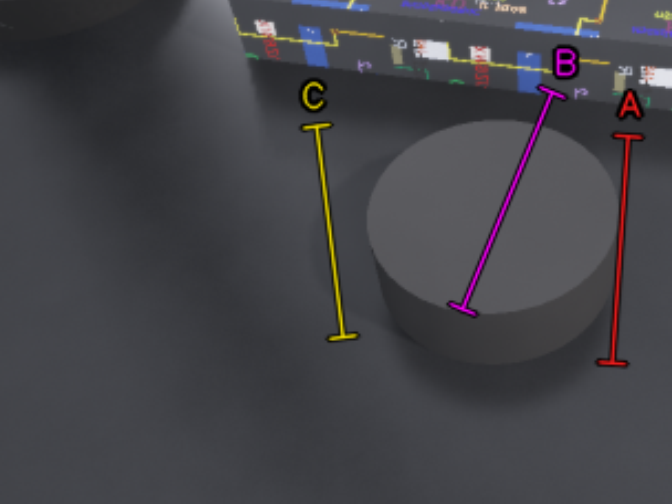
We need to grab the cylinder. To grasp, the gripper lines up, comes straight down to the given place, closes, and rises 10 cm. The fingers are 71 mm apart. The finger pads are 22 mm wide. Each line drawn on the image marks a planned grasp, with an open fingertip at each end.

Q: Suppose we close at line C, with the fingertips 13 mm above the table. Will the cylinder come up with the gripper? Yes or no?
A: No
